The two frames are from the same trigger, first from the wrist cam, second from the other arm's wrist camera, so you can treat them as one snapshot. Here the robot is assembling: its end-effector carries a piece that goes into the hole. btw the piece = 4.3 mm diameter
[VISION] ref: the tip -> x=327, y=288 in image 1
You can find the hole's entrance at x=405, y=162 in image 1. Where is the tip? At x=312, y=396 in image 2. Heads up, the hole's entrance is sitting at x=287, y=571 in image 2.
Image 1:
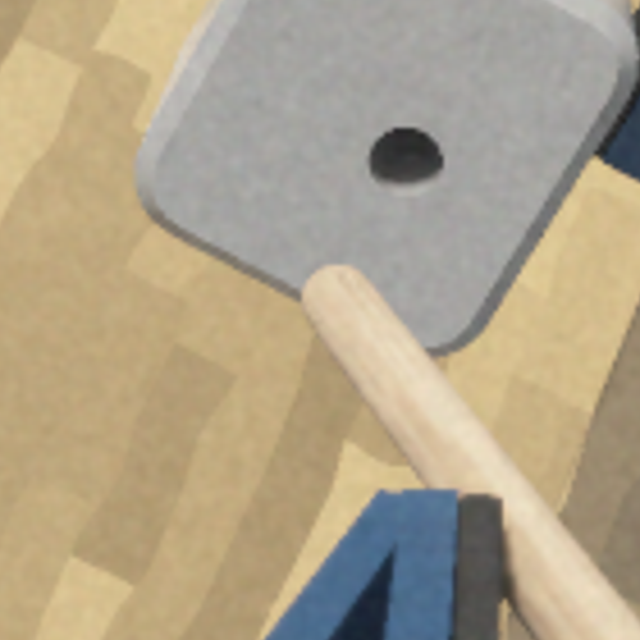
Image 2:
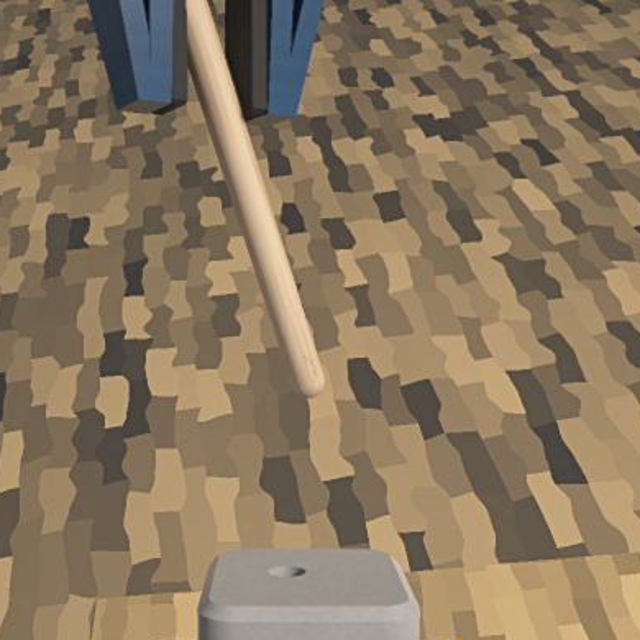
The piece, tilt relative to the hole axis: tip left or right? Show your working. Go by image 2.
Tip at x=312, y=396
30 mm back along its center line: x=238, y=161
If it were straight, that would be at x=314, y=151
The difference has a component of 75.5 px left
At about 8.32 px/mm, that's 75.5 / 8.32 = 9.1 mm
Its tail end leans asin(9.1 / 30) = 18° that way, so its tip points right
Answer: right
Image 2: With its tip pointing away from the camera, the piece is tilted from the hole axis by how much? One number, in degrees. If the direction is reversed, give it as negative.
10
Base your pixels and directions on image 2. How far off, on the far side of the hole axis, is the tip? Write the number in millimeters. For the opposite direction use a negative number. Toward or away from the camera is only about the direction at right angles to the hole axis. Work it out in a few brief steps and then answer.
Image 2: tip at x=312, y=396, hole at x=287, y=571
Image 1: tip at x=327, y=288, hole at x=405, y=162
Let g be the gap along the axis, d the offset away from image 2's camera, and s the offset to the right in image 2
s ≈ 3.3 mm
In image 2 it looks 22.4 mm out along the axis: 0.96 g + 0.28 d = 22.4
In image 1 it looks 7.9 mm out along the axis: 0.34 g + 0.86 d - 0.37 s = 7.9
Solving: g = 22.9 mm, d = 1.6 mm
Answer: 1.6
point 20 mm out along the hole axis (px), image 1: x=391, y=275
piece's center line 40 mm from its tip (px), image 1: x=575, y=615
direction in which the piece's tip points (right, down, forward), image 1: [-0.35, -0.29, 0.89]
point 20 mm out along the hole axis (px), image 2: x=287, y=420
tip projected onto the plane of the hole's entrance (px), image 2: x=311, y=568
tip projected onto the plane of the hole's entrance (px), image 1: x=352, y=156
